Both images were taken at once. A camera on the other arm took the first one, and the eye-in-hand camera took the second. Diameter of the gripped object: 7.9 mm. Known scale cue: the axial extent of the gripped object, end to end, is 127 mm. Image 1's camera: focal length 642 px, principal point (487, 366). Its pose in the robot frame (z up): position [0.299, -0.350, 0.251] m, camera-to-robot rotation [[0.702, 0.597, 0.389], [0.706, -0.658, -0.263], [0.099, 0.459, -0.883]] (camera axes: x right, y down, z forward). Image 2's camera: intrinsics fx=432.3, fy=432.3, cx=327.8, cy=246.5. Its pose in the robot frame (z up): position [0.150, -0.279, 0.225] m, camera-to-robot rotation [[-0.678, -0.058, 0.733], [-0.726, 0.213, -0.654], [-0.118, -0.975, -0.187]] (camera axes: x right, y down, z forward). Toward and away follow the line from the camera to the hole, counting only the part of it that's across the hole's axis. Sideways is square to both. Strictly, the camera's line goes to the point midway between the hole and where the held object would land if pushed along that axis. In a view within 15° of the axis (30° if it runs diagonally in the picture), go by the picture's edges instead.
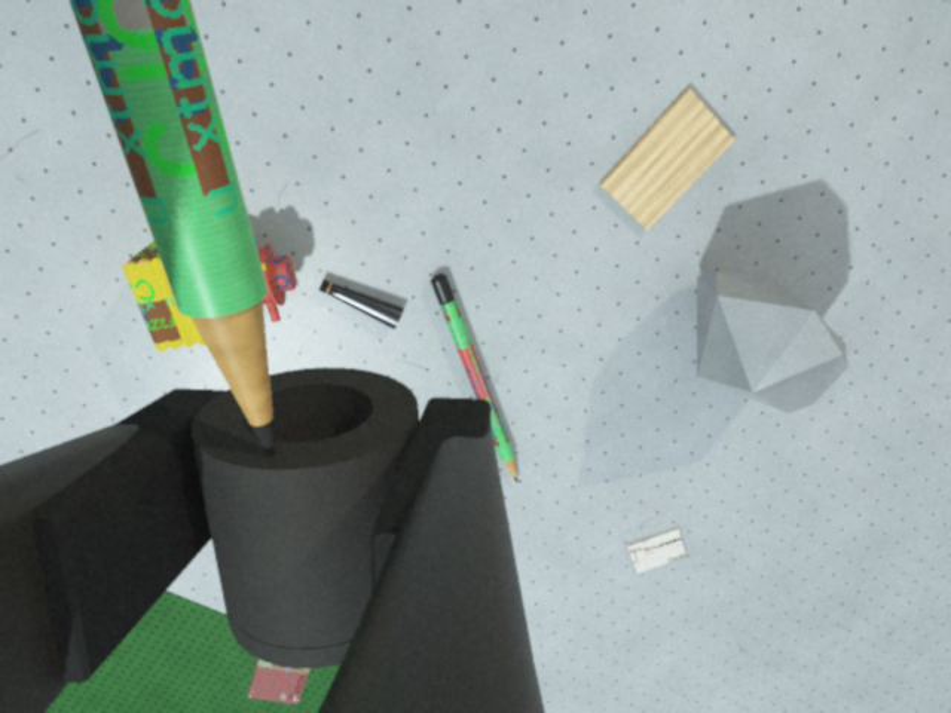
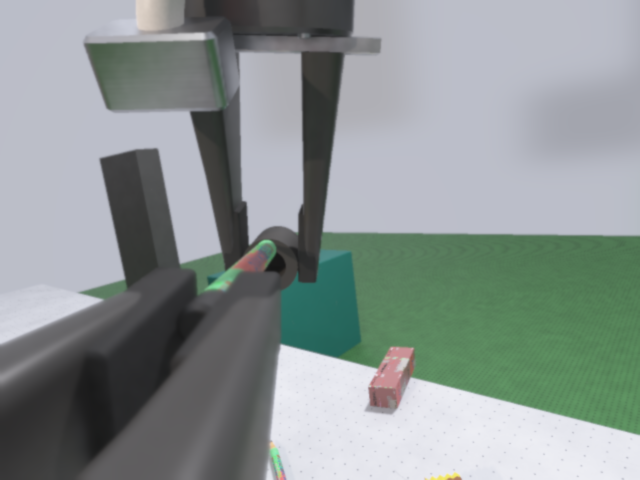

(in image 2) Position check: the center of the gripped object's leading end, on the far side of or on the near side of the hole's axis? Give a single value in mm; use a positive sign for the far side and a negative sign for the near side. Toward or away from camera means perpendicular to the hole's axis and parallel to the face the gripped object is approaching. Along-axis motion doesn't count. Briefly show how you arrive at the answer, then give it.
Image 2: leading end at (271, 244), hole at (269, 266)
Image 1: leading end at (271, 453), hole at (309, 410)
Let g be the gap along the axis, d the offset away from image 2's camera, and s the offset to the right in image 2
s ≈ -4.7 mm
In image 2 it looks -9.0 mm out along the axis: 0.35 g + 0.94 d + 0.03 s = -9.0
In image 1 it looks -4.1 mm out along the axis: 0.89 g + 0.29 d + 0.34 s = -4.1
Solving: g = 0.3 mm, d = -9.5 mm
Final answer: -9.5
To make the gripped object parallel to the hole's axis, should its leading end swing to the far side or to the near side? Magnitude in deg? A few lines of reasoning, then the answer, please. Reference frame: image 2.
Leading end at (271, 244)
50 mm back along its center line: (256, 260)
If it were straight, that would be at (247, 280)
The difference has a component of 21.7 px to the near side
At about 2.67 px/mm, that's 21.7 / 2.67 = 8.1 mm
Its rear end leans asin(8.1 / 50) = 9° that way, so its leading end points to the far side
Final answer: 9 deg to the near side
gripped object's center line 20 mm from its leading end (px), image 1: (219, 283)
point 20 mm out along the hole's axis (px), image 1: (291, 249)
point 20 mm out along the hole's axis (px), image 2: (261, 280)
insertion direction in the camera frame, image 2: [0.04, -0.26, 0.96]
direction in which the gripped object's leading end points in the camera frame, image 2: [-0.03, -0.12, 0.99]
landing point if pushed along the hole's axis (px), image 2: (271, 244)
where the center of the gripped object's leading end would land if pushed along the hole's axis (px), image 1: (272, 455)
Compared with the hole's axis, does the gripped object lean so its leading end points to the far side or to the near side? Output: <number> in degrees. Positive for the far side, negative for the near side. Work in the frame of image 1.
6
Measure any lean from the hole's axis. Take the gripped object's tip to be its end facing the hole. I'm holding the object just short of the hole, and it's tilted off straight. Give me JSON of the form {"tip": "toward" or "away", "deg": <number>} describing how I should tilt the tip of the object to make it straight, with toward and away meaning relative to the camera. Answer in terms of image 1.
{"tip": "toward", "deg": 6}
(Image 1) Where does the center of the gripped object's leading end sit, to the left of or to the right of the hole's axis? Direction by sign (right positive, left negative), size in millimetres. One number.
-4.6
